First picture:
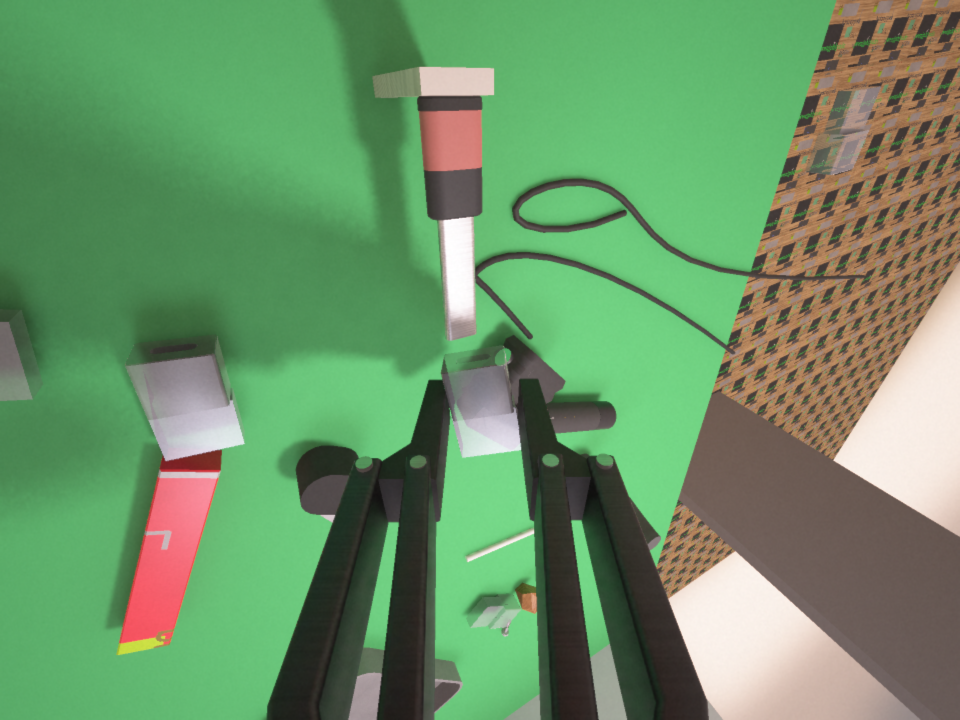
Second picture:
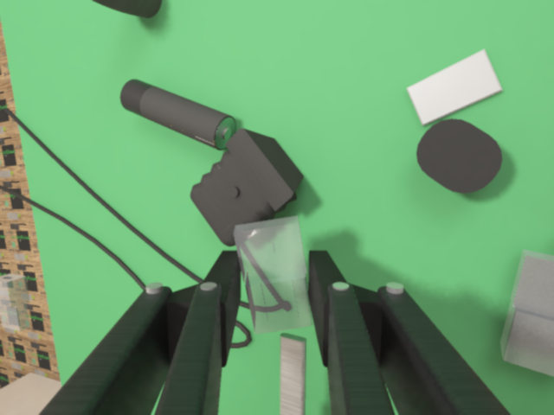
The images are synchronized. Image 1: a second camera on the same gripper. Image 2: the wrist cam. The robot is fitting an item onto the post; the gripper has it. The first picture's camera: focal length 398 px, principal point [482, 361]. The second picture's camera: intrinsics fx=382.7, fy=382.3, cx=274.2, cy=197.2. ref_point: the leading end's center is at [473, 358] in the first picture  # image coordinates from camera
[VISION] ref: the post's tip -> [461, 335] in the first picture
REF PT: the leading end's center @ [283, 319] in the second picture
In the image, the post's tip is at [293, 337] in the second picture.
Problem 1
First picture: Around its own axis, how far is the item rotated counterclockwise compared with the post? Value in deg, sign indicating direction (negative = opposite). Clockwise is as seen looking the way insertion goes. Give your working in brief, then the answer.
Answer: Across its leading end, its midline runs from [442, 363] to [504, 353]
Matched to the post, that would run from [444, 369] to [500, 347]
So it's rolled about 27° counterclockwise
So: 27
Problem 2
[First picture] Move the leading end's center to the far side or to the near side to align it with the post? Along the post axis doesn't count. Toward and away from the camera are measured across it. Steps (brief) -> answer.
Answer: The first picture: leading end at [473, 358], post at [461, 335]
The second picture: leading end at [283, 319], post at [293, 337]
Let g be the gap along the axis, d the offset away from the first picture's camera, and s the offset to the right in the first picture
s ≈ 4.0 mm
In the first picture it looks 8.5 mm out along the axis: 0.87 g - 0.49 d + 0.01 s = 8.5
In the second picture it looks 6.5 mm out along the axis: 0.87 g + 0.49 d = 6.5
Solving: g = 8.6 mm, d = -2.0 mm
So: Far side
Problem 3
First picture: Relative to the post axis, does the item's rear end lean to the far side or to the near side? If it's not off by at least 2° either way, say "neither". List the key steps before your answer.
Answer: Leading end at [473, 358]
30 mm back along its center line: [487, 425]
If it were straight, that would be at [475, 421]
The difference has a component of 5.2 px to the near side
At about 1.71 px/mm, that's 5.2 / 1.71 = 3.0 mm
Its rear end leans asin(3.0 / 30) = 6° that way, so its leading end points to the far side
So: Near side
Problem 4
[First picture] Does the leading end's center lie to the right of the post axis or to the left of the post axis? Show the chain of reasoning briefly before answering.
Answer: Leading end at [473, 358], post at [461, 335]
Gap along the axis ≈ 8.6 mm
Pushed straight on, it lands at [472, 337]
Its miss has a component of 11.4 px right
Scale that way ≈ 2.87 px/mm
Offset = 11.4 / 2.87 = 4.0 mm
So: Right
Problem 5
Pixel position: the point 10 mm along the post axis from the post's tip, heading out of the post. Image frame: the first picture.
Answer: [462, 359]
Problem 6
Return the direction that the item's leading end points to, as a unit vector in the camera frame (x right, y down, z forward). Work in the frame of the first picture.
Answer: [-0.17, -0.87, -0.46]
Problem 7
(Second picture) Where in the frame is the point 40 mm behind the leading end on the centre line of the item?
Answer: [266, 227]
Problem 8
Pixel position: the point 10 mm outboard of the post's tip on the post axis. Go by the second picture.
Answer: [293, 314]
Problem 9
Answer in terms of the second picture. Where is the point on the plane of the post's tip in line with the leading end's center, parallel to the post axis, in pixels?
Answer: [283, 339]
